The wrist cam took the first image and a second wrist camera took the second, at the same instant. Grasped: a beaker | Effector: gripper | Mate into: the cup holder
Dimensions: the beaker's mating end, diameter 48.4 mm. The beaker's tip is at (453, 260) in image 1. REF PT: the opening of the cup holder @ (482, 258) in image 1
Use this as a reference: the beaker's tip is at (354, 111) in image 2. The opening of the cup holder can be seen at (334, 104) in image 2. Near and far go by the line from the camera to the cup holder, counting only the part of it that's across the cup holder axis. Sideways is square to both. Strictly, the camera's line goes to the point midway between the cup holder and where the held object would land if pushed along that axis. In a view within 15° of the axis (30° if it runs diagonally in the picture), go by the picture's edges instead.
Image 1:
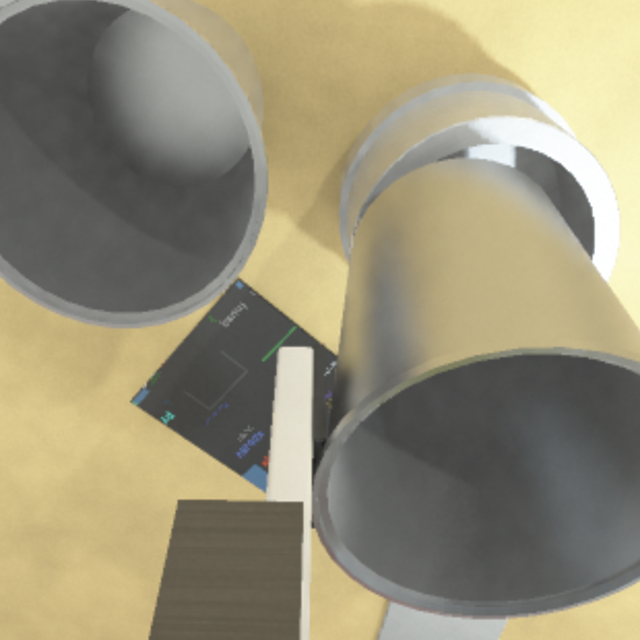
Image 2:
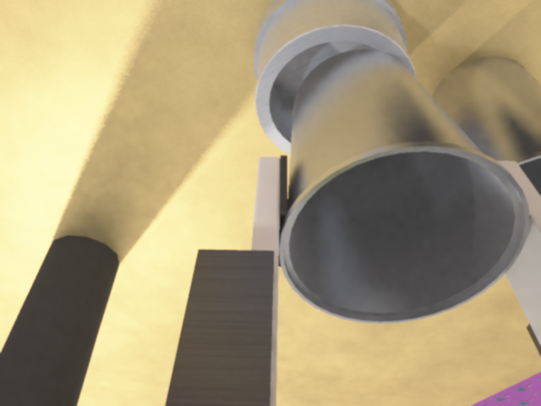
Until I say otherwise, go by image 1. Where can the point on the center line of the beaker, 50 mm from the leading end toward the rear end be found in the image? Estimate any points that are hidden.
(484, 397)
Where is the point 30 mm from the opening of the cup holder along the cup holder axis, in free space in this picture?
(509, 313)
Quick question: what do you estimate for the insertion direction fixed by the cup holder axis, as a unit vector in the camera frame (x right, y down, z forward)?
[0.03, -0.56, 0.83]
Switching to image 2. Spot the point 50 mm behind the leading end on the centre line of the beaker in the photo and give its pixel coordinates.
(379, 187)
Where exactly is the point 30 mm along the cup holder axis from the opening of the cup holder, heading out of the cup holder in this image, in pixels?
(342, 153)
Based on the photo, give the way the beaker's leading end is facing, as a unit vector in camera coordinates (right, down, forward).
[0.00, -0.63, 0.78]
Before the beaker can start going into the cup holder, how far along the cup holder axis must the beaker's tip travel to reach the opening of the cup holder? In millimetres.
3 mm
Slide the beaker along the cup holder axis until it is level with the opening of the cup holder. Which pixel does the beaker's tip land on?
(353, 106)
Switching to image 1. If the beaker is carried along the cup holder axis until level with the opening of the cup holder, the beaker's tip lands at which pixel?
(451, 254)
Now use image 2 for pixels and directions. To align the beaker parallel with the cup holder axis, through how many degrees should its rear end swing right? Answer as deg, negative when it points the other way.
-3
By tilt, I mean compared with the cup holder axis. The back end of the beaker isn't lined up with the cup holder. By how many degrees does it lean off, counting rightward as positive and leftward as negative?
+3°
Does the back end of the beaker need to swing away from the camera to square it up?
Yes
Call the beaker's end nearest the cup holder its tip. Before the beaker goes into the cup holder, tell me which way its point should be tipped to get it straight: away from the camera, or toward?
Toward
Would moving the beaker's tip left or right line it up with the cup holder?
left
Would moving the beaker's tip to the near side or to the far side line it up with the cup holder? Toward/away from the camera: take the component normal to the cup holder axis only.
near side
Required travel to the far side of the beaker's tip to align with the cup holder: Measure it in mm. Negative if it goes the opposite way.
-3
